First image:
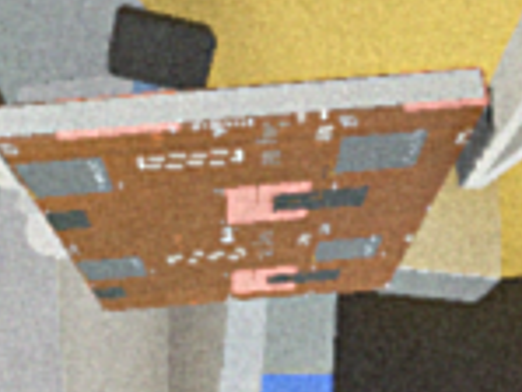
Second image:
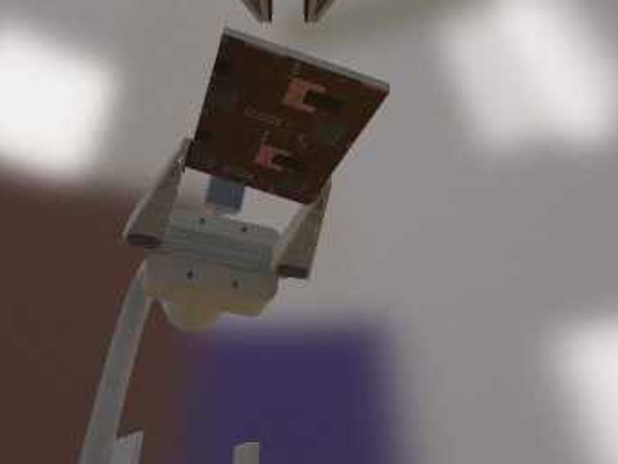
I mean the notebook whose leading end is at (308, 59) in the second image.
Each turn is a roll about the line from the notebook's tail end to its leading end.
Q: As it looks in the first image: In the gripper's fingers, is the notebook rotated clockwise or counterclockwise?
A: Counterclockwise
